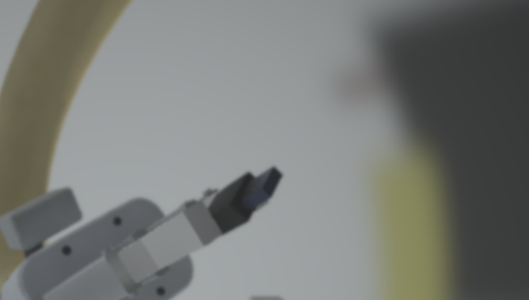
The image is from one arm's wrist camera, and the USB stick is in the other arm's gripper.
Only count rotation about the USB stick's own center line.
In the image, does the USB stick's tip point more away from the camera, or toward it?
Toward
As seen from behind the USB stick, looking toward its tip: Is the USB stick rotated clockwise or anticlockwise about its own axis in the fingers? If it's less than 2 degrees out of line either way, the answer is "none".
Clockwise
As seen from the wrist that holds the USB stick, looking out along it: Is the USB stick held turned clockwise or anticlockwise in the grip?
Clockwise
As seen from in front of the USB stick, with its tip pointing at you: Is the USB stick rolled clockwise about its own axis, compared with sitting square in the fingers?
No
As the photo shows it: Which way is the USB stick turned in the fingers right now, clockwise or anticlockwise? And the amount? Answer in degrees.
20 degrees anticlockwise
